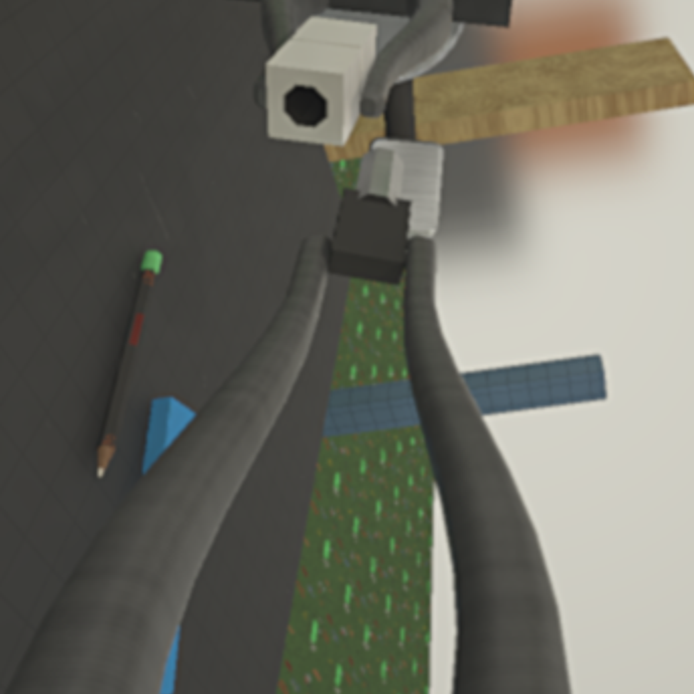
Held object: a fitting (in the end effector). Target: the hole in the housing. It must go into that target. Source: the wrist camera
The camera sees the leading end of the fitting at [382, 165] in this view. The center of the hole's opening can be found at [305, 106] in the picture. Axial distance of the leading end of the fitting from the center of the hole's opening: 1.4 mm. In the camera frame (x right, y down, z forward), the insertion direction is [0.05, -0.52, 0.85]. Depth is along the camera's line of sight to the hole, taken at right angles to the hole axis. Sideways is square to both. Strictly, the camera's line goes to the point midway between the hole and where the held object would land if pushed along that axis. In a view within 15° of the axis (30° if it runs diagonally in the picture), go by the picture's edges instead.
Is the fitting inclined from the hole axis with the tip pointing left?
yes

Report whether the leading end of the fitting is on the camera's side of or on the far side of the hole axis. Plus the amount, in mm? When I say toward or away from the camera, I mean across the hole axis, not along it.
far side, 3.0 mm

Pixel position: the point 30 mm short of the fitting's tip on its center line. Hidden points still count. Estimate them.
[370, 243]

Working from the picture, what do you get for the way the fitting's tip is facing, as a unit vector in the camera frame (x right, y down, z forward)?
[-0.04, -0.56, 0.83]

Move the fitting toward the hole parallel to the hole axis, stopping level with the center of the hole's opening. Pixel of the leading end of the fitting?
[383, 162]

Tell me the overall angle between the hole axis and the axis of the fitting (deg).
6 degrees

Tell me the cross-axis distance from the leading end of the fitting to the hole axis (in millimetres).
20.0 mm
